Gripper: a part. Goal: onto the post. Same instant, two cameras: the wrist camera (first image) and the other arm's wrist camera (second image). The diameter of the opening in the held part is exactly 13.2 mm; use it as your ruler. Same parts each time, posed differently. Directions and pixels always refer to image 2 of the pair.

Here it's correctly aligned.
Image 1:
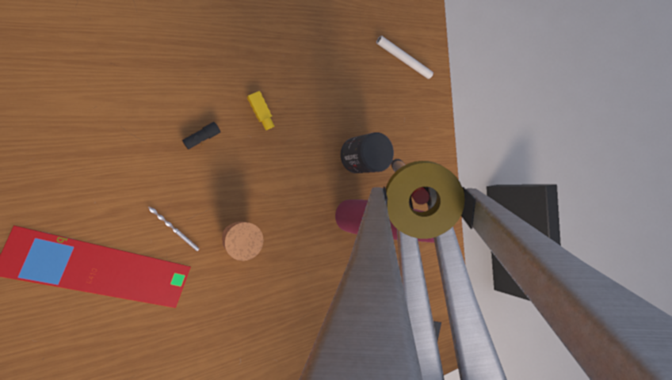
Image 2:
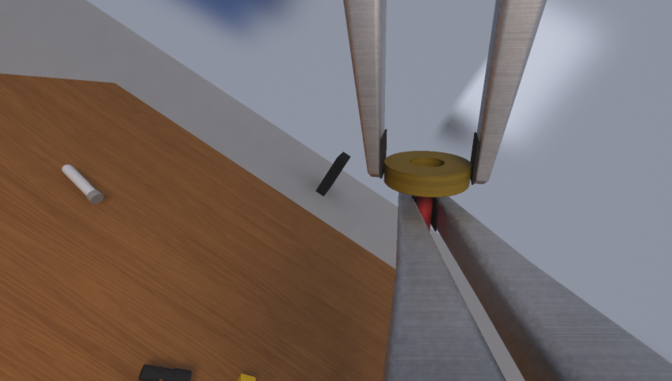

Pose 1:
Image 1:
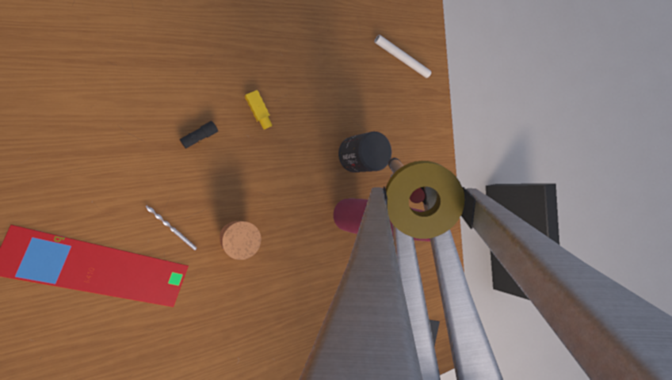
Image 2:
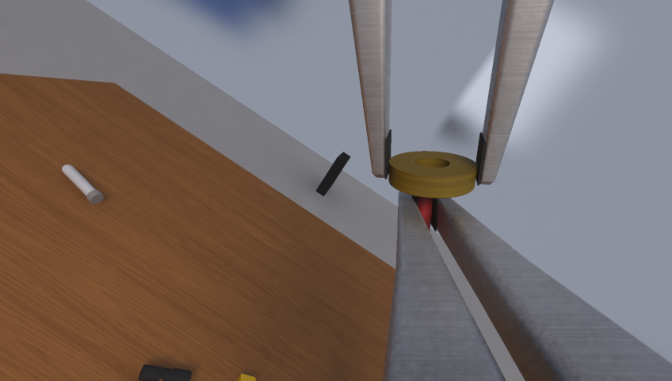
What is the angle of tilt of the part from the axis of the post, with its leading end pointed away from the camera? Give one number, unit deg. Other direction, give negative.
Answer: 0

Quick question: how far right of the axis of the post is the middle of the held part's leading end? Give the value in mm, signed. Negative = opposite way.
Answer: +2

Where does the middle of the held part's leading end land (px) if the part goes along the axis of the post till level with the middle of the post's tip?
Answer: (430, 182)

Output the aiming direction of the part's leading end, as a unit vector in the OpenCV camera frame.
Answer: [0.02, 0.93, 0.37]

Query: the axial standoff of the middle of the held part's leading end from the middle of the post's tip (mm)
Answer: 0 mm
